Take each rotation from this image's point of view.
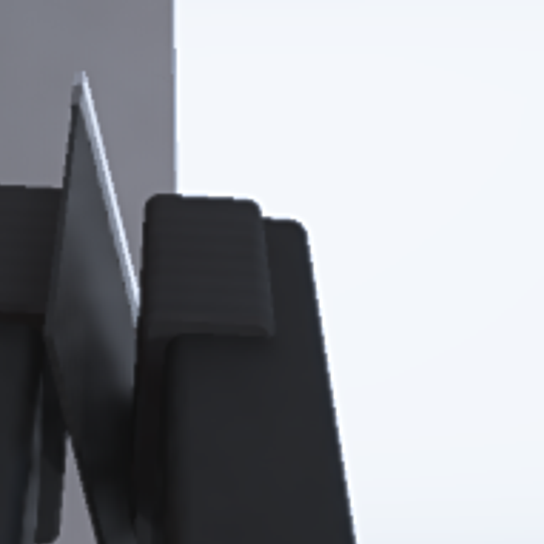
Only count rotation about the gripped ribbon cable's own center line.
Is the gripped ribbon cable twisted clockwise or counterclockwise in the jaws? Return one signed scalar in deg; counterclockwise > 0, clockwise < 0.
15.8
